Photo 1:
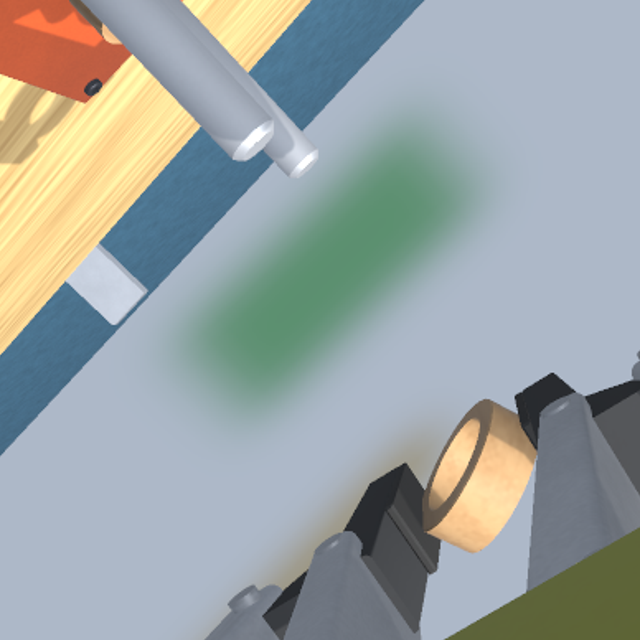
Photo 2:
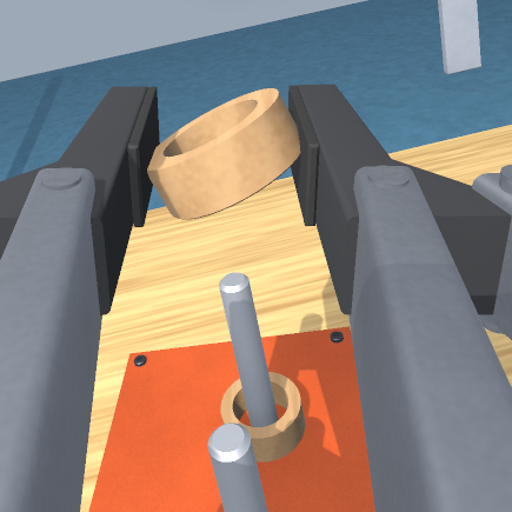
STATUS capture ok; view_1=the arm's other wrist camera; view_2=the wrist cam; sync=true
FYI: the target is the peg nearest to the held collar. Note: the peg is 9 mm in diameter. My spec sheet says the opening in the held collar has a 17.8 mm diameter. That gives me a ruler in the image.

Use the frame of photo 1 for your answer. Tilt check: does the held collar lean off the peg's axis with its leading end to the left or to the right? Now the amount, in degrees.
18° left
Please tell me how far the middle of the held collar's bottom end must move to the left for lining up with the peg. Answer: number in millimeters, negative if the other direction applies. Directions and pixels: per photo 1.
-13.1
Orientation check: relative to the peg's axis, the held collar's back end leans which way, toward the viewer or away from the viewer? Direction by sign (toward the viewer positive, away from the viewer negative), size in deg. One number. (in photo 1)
-2
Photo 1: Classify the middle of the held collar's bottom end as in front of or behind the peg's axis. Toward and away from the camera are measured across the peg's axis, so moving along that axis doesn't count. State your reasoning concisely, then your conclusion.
Photo 1: leading end at (453, 463), peg at (258, 145)
Photo 2: leading end at (236, 174), peg at (228, 437)
Let g be the gap along the axis, d the offset away from photo 1's camera, and s the offset to the right in photo 1
s ≈ -13.1 mm
In photo 1 it looks 57.4 mm out along the axis: 0.98 g + 0.19 d + 0.01 s = 57.4
In photo 2 it looks 35.7 mm out along the axis: 0.68 g + 0.68 d + 0.27 s = 35.7
Solving: g = 58.9 mm, d = -1.2 mm
Answer: in front
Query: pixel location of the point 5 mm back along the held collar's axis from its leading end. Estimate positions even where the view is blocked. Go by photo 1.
(478, 475)
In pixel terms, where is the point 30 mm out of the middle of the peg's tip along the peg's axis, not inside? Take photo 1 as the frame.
(391, 286)
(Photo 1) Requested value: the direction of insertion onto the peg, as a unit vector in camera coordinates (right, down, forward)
[-0.67, -0.70, -0.22]
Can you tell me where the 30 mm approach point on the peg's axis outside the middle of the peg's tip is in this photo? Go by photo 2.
(198, 315)
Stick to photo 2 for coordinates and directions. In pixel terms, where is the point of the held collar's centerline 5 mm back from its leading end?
(222, 149)
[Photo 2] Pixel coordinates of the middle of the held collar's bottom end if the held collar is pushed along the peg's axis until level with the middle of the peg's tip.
(292, 444)
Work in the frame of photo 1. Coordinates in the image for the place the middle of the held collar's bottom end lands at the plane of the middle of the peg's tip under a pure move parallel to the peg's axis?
(197, 202)
